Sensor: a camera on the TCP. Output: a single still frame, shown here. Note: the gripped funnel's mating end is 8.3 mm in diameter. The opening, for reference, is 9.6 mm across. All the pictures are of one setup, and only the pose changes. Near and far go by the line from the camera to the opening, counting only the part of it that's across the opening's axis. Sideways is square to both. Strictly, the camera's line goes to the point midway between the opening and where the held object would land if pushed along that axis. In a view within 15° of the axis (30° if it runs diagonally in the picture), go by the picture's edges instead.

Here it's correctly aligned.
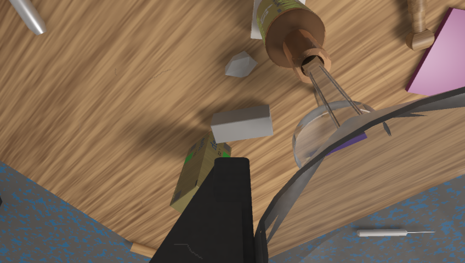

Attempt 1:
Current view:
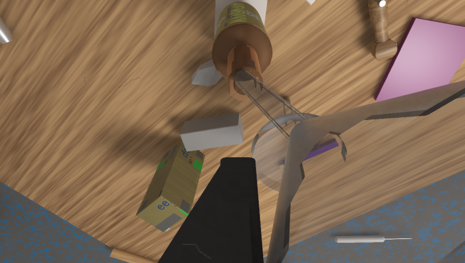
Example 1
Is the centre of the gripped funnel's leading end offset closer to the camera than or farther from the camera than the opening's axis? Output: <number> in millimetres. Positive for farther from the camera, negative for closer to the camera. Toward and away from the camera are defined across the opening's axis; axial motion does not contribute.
-4.4
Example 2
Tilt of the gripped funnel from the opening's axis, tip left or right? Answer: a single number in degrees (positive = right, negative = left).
-20
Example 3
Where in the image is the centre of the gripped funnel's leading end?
x=242, y=78
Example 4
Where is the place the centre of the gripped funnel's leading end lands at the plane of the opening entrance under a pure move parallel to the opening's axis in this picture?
x=242, y=74

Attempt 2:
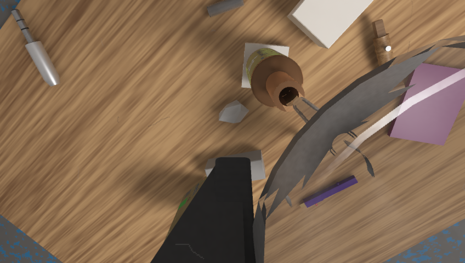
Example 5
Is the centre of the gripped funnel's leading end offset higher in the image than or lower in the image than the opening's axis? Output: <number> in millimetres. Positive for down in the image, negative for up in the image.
-0.3
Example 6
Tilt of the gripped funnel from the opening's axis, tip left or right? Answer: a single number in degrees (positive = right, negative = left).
-3
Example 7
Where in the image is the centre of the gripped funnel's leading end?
x=300, y=104
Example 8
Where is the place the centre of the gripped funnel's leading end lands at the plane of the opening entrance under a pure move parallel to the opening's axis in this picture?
x=292, y=96

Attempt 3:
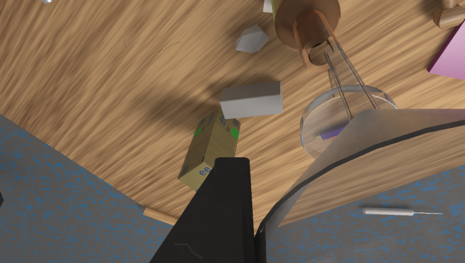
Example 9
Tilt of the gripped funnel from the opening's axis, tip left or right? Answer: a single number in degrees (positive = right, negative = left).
0
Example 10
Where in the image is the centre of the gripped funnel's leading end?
x=333, y=51
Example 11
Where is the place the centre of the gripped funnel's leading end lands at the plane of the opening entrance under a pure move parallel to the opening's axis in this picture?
x=332, y=50

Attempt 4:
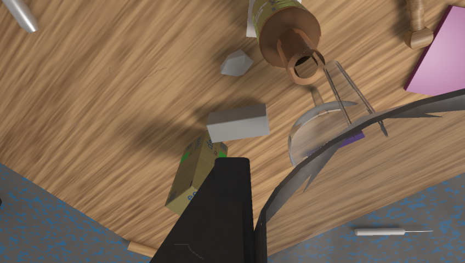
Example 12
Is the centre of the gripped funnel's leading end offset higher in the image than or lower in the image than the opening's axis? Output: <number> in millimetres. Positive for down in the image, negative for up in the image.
-0.4
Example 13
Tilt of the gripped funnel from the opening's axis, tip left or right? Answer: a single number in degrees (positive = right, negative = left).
+4
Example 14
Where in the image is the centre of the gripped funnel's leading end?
x=331, y=68
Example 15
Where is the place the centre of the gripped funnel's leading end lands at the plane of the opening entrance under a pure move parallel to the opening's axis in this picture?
x=330, y=66

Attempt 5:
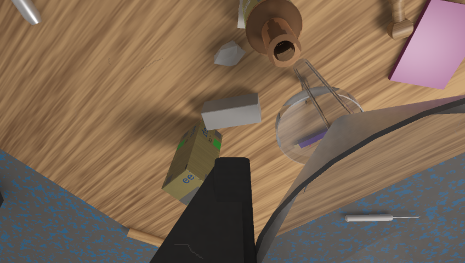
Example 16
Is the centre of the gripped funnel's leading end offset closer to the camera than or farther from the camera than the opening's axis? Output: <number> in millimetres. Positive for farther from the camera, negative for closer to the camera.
+2.2
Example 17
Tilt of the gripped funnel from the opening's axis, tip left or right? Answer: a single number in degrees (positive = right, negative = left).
-3
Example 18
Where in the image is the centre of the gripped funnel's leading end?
x=301, y=66
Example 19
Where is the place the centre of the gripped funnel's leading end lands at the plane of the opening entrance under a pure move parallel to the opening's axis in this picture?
x=293, y=51

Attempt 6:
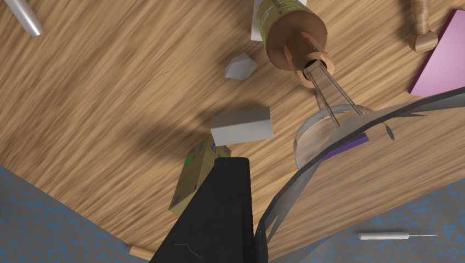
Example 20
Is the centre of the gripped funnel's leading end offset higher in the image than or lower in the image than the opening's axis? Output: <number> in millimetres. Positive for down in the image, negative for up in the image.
-0.1
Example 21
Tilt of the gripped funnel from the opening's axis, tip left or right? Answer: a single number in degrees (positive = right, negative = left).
0
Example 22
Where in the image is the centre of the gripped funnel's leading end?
x=315, y=70
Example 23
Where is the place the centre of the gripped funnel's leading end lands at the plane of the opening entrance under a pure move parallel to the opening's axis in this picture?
x=315, y=70

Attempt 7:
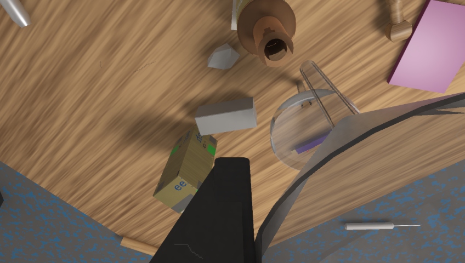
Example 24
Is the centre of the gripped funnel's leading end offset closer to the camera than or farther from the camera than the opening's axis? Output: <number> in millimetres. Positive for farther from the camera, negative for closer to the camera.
+9.7
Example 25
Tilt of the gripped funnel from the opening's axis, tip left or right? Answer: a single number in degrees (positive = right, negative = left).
-1
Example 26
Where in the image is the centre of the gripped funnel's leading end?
x=307, y=68
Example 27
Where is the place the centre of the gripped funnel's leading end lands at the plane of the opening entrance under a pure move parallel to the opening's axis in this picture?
x=302, y=59
